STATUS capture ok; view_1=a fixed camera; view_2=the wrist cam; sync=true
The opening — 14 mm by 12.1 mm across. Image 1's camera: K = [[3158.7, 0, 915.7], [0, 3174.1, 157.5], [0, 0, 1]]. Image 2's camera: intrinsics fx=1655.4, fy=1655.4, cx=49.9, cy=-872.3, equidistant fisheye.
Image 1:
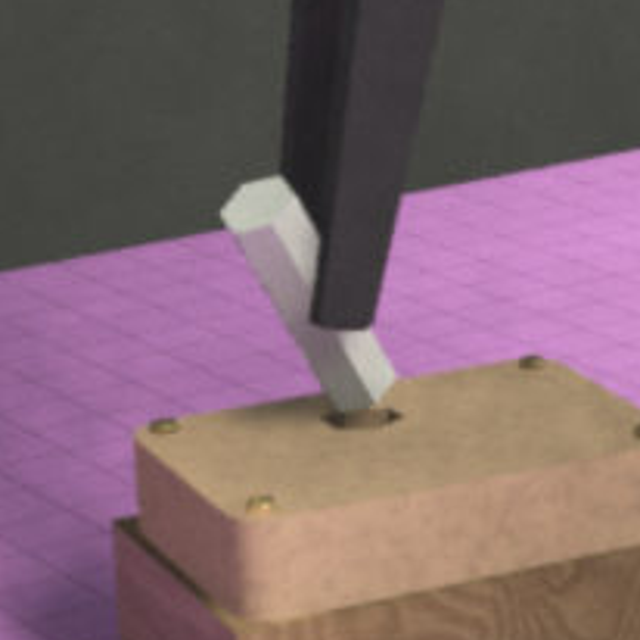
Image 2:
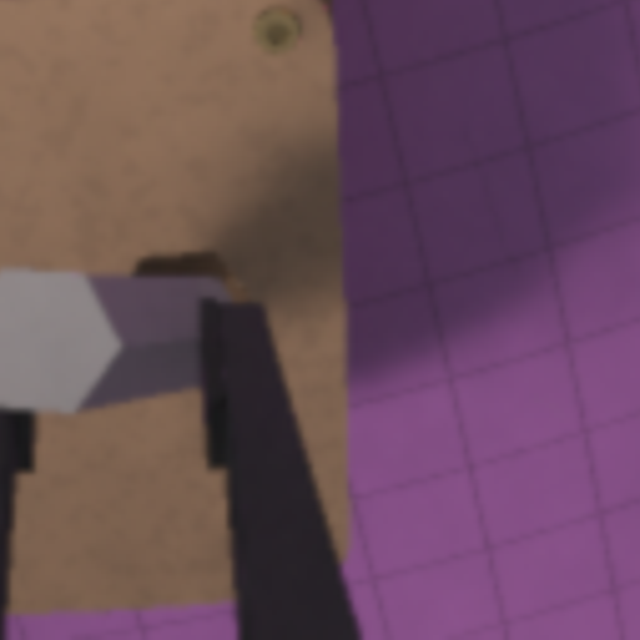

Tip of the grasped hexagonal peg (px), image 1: [360, 384]
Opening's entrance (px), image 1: [361, 417]
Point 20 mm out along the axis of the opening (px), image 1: [356, 302]
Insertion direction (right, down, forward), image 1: [0.00, 0.97, 0.24]
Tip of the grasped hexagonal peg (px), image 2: [184, 330]
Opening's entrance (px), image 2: [180, 304]
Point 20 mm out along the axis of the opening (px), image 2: [191, 401]
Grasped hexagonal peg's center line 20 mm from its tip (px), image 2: [126, 335]
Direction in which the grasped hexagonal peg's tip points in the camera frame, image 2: [0.32, 0.62, 0.72]
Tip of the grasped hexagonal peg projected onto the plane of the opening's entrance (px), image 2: [181, 305]
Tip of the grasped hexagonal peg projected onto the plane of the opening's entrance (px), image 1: [362, 416]
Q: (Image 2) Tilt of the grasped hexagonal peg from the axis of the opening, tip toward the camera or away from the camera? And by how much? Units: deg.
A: 30° away
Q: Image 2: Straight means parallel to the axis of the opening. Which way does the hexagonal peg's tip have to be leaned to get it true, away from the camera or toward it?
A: Toward
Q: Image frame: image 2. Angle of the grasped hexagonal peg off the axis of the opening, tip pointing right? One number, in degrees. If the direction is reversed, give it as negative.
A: 14
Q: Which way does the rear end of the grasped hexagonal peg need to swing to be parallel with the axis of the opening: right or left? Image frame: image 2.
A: Right
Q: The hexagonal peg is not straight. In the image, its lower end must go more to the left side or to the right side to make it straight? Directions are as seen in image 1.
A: left
